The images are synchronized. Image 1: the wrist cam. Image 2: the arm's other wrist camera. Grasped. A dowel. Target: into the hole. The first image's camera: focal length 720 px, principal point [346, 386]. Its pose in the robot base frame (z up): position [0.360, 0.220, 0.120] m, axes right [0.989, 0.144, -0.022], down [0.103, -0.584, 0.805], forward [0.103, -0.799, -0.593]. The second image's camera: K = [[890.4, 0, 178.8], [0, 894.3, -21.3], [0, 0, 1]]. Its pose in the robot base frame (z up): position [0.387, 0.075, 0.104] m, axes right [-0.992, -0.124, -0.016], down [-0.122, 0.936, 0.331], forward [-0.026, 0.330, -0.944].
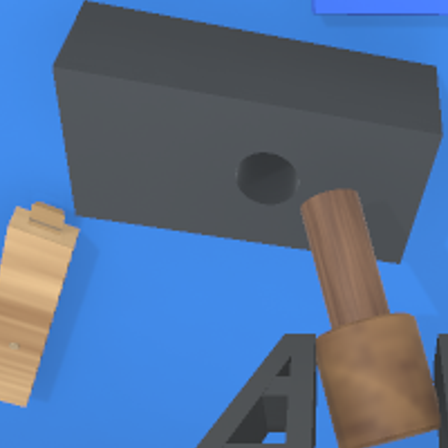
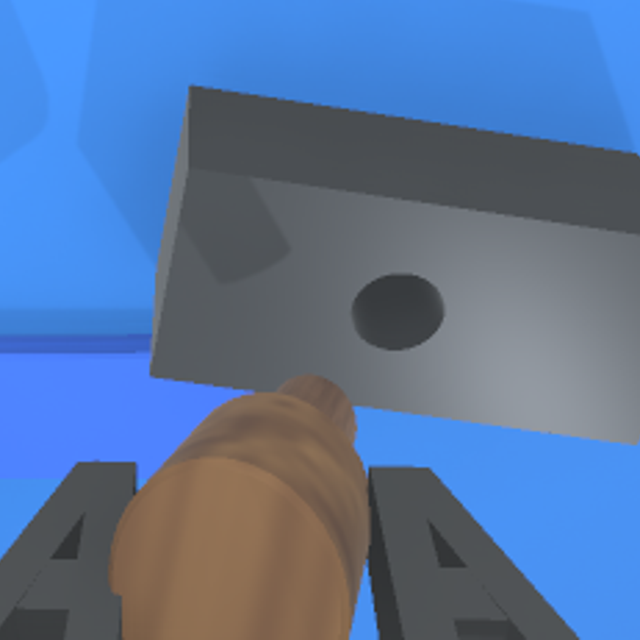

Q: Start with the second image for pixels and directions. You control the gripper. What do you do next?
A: Swing the dowel's tail end 9 degrees right and 32 degrees farther from the camera, pivoting on its tip. Shift the dowel 11.7 mm right and 1.9 mm closer to the camera. Then slide it straight in.

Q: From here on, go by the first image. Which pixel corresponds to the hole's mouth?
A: [267, 179]

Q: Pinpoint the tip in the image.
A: [329, 202]

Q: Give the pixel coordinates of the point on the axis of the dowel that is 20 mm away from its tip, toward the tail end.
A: [362, 325]

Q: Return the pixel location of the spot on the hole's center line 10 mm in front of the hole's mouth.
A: [261, 219]

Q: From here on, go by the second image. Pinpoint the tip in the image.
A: [312, 421]

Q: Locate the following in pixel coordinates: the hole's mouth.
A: [397, 312]

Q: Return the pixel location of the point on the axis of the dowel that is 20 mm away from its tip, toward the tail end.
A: [275, 492]

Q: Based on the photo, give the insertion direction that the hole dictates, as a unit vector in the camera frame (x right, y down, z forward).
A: [0.02, -0.33, 0.94]

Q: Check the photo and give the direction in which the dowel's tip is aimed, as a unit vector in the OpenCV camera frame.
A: [0.29, 0.17, 0.94]

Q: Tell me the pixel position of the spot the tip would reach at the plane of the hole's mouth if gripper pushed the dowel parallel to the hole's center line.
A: [300, 344]

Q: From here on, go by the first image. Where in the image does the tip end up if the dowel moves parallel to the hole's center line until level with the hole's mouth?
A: [331, 158]

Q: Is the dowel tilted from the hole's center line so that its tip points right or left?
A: Left

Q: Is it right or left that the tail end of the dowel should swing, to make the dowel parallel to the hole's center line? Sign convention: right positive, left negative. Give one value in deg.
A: -19
